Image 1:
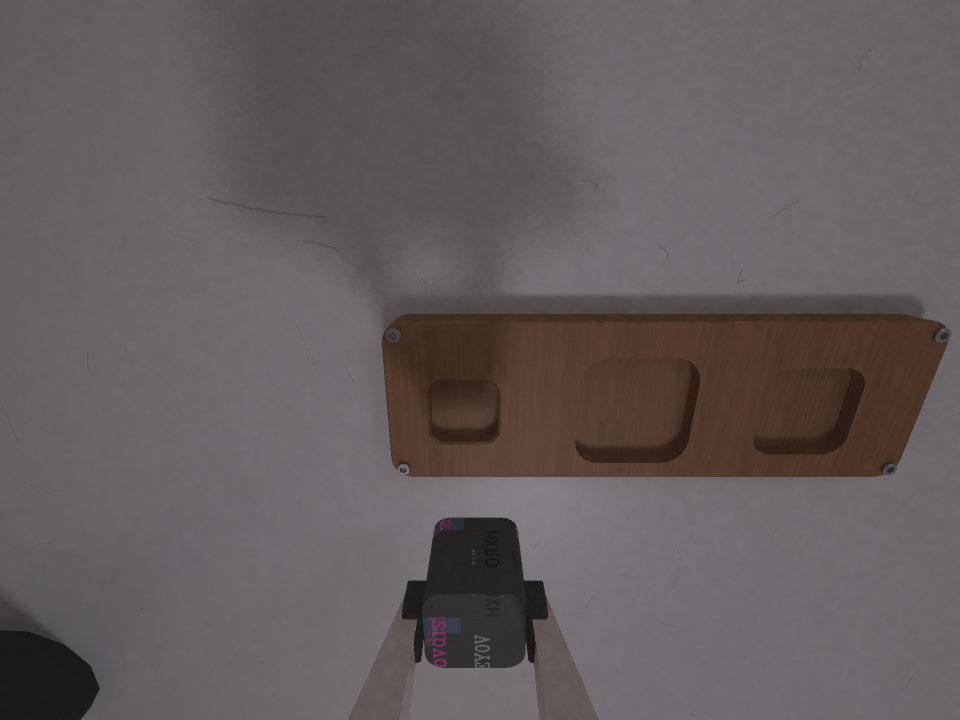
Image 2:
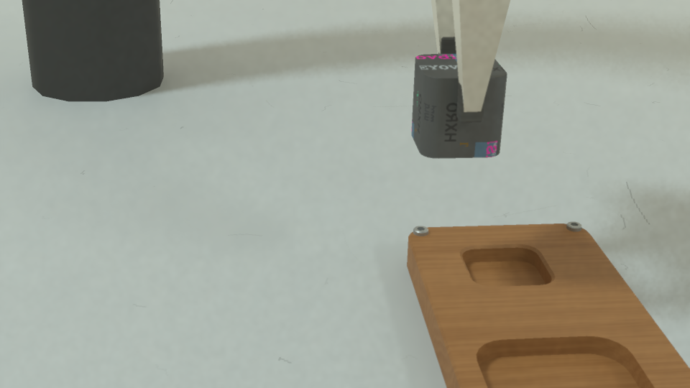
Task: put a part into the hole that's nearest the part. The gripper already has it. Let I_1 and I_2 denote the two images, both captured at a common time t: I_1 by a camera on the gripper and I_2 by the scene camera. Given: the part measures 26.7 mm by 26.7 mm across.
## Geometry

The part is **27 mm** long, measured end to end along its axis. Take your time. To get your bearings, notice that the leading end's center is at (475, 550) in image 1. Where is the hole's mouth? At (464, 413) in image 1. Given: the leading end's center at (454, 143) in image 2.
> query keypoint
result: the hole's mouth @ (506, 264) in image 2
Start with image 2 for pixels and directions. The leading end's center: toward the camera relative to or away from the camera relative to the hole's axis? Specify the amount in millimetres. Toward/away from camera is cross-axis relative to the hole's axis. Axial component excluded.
Toward, 12 mm

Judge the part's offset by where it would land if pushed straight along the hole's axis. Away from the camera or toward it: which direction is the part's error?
Toward the camera.

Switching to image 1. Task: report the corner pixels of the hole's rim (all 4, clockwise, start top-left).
(428, 381), (498, 381), (497, 443), (431, 443)

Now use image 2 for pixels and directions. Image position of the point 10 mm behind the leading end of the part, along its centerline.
(456, 114)

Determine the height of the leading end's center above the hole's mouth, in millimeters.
50 mm

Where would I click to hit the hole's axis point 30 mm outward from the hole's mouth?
(514, 190)

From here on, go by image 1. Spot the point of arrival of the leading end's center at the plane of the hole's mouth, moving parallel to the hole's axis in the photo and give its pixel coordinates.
(477, 461)

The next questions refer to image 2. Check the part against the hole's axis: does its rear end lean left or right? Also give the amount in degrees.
0°

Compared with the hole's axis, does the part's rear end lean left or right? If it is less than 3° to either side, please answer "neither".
neither

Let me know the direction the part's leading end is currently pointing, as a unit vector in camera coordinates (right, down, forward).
[-0.02, 0.91, 0.42]

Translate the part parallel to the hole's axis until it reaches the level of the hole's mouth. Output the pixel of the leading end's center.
(444, 273)

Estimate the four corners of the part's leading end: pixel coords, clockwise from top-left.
(408, 129), (484, 128), (503, 157), (422, 159)

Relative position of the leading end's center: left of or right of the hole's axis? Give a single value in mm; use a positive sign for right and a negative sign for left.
-22

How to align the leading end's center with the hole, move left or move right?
Right

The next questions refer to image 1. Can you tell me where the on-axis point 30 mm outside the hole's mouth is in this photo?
(460, 452)
